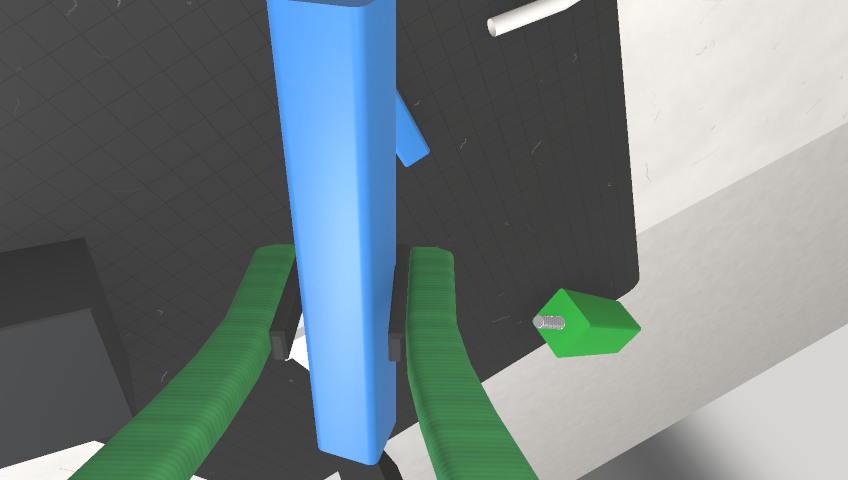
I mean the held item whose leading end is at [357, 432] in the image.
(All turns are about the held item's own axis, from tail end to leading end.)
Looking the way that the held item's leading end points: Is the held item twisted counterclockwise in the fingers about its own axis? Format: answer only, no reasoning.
no
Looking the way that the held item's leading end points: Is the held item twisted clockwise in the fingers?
yes
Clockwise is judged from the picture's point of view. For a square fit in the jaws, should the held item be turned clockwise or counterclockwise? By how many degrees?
counterclockwise, 17 deg
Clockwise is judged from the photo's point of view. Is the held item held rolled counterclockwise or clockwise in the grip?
clockwise
